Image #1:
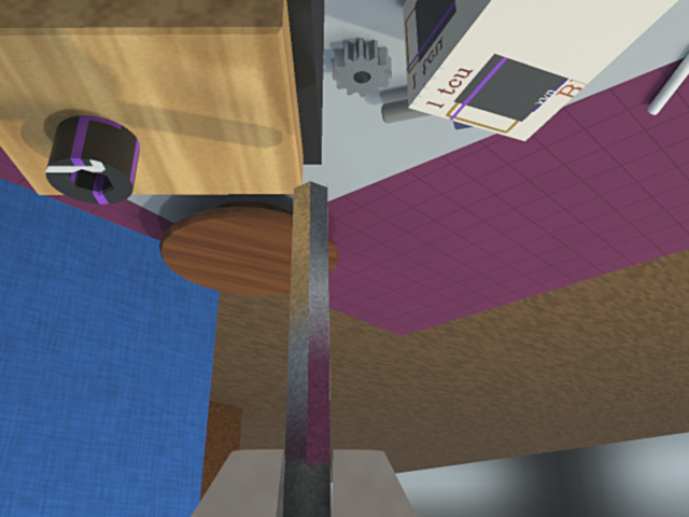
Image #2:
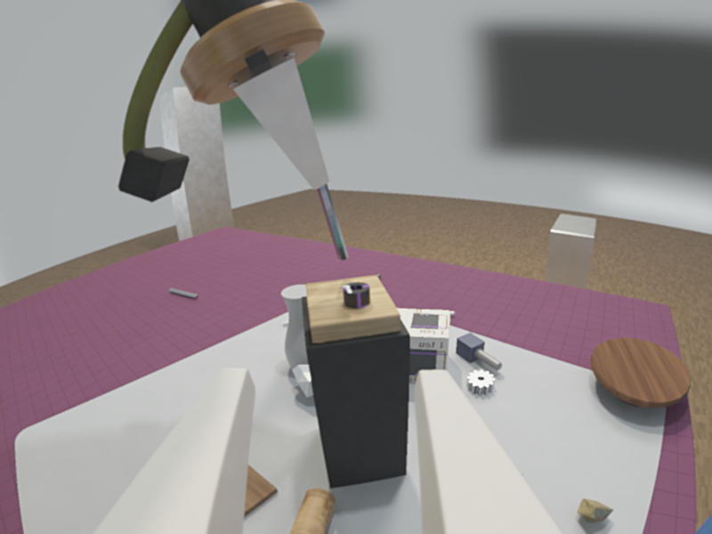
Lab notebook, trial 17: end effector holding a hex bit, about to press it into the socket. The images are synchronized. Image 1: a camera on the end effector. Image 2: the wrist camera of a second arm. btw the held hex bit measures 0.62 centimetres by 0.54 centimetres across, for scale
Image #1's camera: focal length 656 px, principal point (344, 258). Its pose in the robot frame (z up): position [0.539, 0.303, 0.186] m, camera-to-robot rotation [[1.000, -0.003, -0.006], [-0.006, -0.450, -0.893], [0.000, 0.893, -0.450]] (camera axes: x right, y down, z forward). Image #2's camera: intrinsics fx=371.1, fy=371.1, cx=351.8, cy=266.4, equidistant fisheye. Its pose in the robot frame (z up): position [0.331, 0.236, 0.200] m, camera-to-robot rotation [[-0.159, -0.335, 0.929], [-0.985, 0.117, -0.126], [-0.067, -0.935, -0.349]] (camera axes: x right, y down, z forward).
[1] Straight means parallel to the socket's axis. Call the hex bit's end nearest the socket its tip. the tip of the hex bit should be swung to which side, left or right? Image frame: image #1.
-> left
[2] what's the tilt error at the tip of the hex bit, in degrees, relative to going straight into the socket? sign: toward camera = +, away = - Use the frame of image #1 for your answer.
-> -11.5°
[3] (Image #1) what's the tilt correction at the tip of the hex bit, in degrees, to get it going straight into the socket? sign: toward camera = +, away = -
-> +11.5°
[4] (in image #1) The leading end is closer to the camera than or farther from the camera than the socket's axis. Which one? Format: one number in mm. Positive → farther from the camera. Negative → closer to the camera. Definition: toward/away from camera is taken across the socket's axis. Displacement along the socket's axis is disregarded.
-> -10.3
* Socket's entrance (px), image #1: (90, 182)
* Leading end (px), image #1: (311, 192)
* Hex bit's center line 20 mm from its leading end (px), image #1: (310, 294)
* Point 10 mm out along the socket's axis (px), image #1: (79, 235)
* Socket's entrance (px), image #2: (356, 287)
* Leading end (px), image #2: (343, 259)
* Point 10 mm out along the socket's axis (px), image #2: (354, 268)
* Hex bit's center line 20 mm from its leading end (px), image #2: (334, 226)
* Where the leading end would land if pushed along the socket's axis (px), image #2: (344, 263)
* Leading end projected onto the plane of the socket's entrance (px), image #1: (311, 179)
